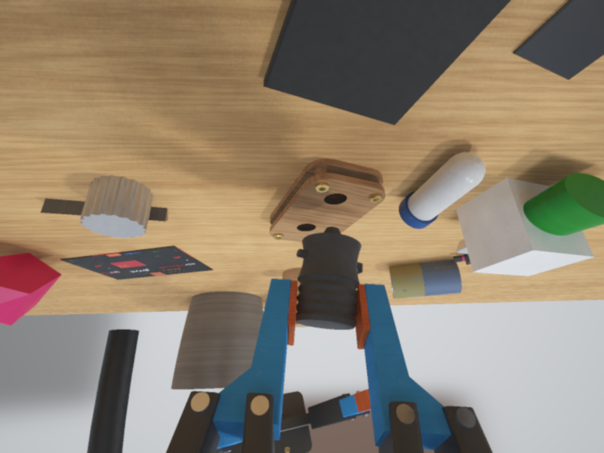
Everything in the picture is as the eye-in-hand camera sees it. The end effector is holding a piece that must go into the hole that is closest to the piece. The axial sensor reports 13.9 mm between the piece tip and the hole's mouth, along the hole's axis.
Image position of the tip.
(332, 229)
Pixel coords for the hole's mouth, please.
(335, 199)
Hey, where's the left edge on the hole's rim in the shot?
(323, 200)
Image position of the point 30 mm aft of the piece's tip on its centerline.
(326, 303)
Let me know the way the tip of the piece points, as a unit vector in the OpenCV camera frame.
[0.11, -0.90, 0.42]
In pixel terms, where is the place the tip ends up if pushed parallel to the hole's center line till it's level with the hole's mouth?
(330, 199)
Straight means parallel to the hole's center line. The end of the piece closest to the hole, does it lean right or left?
It leans right.
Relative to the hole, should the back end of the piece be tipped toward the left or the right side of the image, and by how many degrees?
Toward the right side, 8.5 degrees
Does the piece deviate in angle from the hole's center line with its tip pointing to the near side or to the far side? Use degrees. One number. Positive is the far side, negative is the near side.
+1.2
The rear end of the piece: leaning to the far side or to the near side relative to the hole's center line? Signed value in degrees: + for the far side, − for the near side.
-1.2
